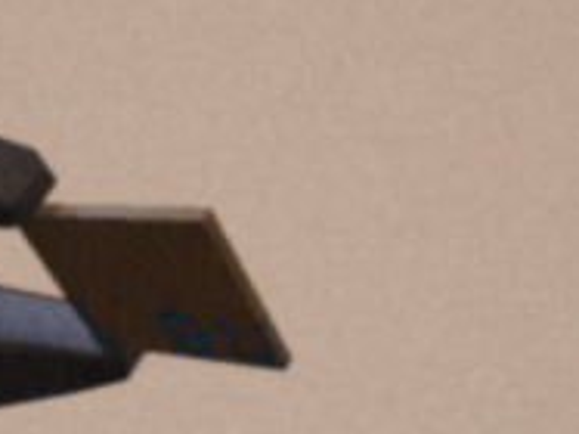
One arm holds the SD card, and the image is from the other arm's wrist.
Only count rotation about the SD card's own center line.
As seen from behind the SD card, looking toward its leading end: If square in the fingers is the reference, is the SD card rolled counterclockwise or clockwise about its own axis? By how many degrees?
3 degrees counterclockwise

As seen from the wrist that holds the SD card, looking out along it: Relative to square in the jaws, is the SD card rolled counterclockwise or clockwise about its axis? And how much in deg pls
3 degrees counterclockwise
